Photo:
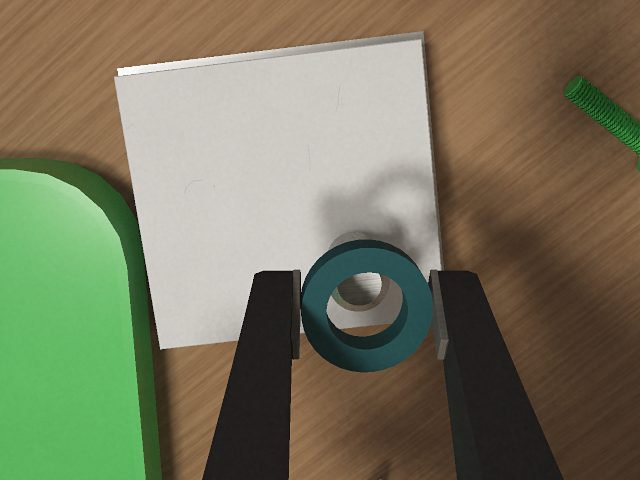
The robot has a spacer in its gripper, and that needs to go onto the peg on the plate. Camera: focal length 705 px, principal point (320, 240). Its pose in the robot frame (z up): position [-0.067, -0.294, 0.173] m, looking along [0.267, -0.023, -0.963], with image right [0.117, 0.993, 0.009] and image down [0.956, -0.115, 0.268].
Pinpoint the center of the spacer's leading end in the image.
(363, 300)
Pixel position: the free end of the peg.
(359, 284)
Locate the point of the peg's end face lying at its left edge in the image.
(337, 284)
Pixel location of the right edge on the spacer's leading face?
(426, 299)
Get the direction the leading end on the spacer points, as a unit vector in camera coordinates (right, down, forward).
[-0.05, -0.26, 0.96]
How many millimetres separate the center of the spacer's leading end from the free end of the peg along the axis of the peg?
15.8 mm
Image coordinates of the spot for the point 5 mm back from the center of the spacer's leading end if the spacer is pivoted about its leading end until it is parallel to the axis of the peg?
(365, 308)
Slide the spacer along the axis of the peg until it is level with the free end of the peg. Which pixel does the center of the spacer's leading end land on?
(358, 277)
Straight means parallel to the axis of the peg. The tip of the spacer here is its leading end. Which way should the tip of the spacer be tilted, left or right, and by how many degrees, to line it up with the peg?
Right, 3 degrees
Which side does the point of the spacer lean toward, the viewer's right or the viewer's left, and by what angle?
The viewer's left, 3°
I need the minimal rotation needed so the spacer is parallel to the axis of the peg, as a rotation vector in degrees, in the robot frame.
[2, -4, 0]
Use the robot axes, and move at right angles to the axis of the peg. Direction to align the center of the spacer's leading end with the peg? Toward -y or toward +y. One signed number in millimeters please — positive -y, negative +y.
0.0
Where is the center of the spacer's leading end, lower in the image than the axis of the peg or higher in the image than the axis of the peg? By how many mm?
Higher, 1.3 mm
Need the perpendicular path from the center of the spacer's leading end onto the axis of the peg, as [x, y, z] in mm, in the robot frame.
[1.3, 0.0, 0.1]
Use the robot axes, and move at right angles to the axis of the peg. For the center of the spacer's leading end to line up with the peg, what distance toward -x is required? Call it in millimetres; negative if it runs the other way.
-1.3
